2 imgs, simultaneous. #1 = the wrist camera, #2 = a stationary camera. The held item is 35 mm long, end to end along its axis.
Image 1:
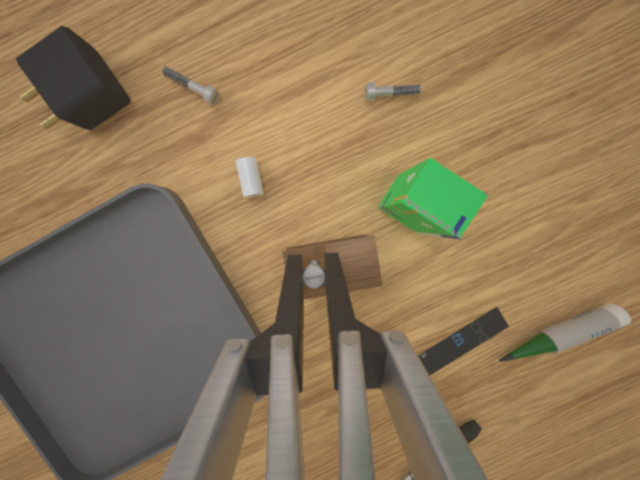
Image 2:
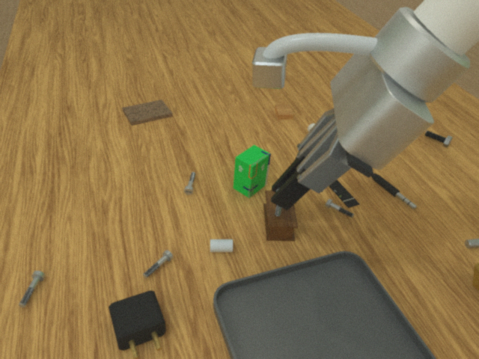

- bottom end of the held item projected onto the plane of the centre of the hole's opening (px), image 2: [277, 214]
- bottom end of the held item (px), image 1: [313, 264]
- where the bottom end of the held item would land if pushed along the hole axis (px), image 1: [313, 264]
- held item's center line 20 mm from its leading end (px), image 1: [313, 271]
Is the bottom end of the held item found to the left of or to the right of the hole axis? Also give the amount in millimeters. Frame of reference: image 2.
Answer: 0.0 mm
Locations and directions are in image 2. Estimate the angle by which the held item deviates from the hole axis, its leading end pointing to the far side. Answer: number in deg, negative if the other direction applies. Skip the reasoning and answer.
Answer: 0
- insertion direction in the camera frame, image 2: [-0.07, 0.77, 0.63]
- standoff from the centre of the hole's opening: 0.2 mm
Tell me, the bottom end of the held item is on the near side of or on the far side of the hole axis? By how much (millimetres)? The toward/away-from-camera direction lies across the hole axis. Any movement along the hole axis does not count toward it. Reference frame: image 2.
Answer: near side, 0.1 mm
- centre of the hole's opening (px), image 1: [314, 264]
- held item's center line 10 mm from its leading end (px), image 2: [278, 208]
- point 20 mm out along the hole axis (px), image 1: [314, 271]
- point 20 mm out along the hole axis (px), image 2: [280, 201]
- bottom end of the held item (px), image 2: [277, 214]
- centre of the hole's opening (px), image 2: [277, 214]
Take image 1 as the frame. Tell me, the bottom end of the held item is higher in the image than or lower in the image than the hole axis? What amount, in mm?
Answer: 0.0 mm
